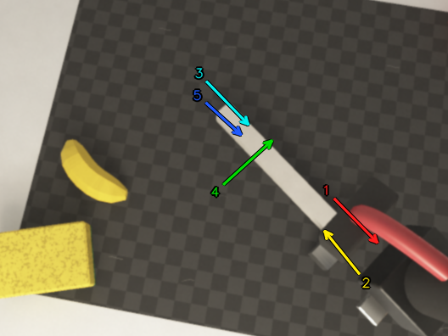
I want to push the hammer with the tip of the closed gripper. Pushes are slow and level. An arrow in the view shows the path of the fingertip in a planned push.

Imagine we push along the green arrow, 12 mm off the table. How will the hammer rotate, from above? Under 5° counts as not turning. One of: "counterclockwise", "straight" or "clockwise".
clockwise
